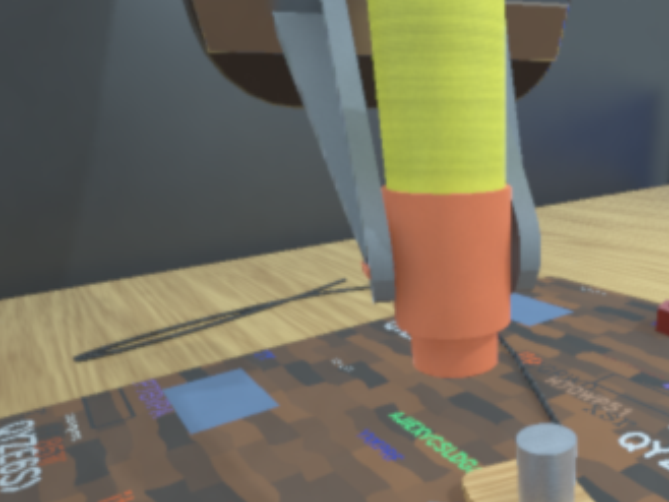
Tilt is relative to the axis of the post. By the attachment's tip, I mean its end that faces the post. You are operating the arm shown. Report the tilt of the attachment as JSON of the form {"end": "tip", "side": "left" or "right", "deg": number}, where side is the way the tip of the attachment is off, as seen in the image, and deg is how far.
{"end": "tip", "side": "left", "deg": 2}
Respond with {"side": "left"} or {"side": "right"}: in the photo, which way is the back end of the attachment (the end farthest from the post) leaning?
{"side": "right"}
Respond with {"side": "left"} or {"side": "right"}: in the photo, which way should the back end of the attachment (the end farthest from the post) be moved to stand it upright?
{"side": "left"}
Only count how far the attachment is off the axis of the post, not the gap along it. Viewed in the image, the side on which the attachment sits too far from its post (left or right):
Left
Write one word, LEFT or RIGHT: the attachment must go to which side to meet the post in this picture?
RIGHT
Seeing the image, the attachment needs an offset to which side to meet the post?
The right
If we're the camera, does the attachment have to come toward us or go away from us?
toward us
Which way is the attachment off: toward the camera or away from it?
Away from the camera, 4 mm.
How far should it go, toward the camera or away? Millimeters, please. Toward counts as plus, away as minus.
+4 mm
